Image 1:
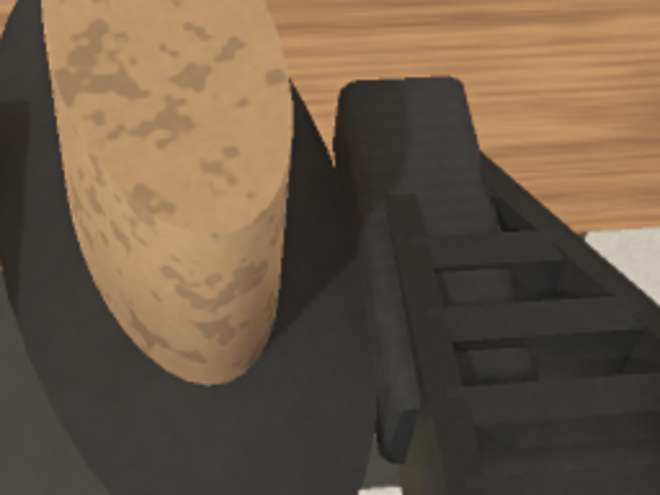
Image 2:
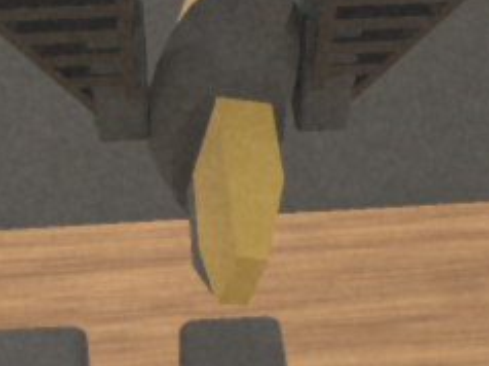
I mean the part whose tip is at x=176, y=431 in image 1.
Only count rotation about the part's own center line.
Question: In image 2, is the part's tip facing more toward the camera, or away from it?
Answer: Toward

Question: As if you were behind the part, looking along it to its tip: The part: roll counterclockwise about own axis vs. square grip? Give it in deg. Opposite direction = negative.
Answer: 13

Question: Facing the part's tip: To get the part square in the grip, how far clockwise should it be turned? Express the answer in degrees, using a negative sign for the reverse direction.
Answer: -13

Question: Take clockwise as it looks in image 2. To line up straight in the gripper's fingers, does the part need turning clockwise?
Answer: No
